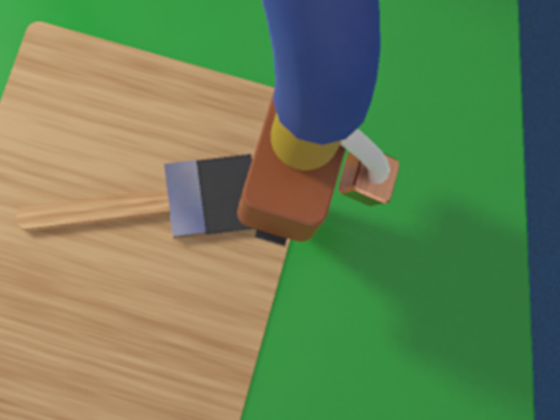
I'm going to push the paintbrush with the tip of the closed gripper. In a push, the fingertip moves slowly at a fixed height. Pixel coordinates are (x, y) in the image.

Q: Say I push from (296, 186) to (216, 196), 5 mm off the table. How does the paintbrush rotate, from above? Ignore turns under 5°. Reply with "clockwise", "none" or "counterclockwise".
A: none
